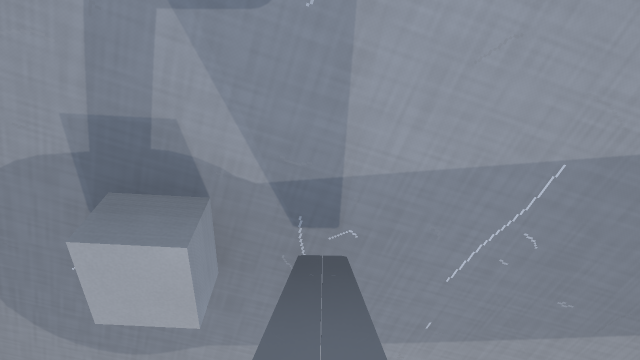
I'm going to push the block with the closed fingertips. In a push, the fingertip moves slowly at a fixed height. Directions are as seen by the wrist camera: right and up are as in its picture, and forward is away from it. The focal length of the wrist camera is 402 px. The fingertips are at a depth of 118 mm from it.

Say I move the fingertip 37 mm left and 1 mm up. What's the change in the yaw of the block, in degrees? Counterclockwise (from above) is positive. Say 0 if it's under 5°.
0

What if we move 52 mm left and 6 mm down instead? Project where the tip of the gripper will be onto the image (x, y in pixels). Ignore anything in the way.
(143, 282)

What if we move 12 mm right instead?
(363, 263)
